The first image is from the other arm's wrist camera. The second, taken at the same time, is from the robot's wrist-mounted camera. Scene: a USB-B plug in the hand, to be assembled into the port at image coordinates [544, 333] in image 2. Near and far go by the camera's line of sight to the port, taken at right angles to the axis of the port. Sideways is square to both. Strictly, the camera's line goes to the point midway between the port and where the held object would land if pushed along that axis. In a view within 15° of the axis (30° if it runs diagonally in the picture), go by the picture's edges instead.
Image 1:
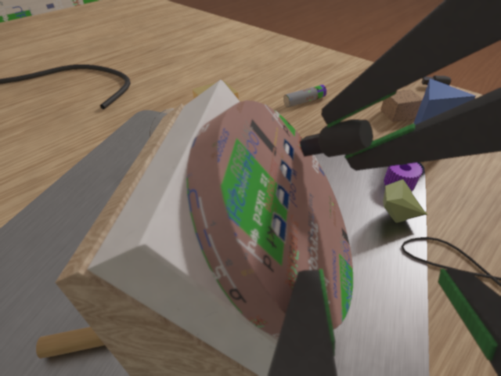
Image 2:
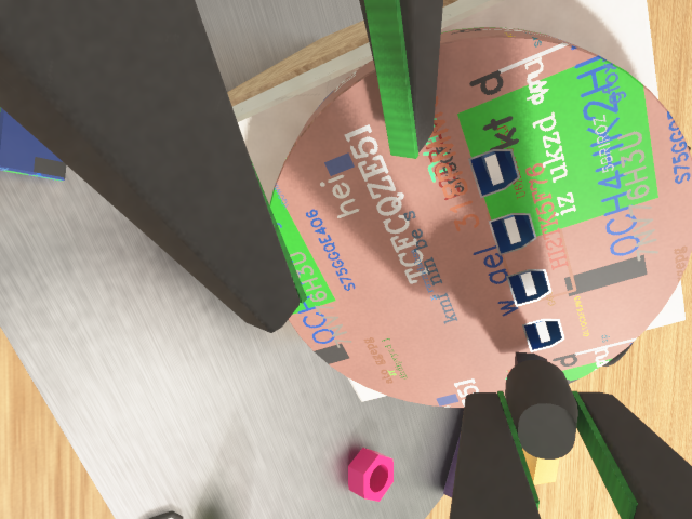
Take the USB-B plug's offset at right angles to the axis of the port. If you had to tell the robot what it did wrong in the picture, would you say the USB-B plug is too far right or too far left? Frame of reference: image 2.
I'd say it's too far left.
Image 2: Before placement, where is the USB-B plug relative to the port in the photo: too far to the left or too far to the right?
It's too far to the left.
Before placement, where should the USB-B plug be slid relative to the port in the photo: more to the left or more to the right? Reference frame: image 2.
It should be slid more to the right.
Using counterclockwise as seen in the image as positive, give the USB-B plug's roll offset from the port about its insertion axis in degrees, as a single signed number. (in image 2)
-19.5
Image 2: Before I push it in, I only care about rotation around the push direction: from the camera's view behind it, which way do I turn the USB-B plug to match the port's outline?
Counterclockwise
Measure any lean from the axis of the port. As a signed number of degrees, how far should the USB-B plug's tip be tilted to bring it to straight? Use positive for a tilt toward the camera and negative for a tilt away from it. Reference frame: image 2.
+20.8°
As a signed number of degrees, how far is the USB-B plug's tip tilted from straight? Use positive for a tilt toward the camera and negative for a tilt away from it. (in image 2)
-20.8°
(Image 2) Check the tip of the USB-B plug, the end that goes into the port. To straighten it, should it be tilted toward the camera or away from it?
Toward the camera
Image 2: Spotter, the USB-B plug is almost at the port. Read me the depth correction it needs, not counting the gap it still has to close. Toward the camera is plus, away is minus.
+5.0 mm
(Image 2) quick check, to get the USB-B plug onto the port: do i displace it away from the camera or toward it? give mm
toward the camera, 5.0 mm
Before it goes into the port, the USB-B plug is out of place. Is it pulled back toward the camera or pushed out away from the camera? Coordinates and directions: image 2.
Pushed out
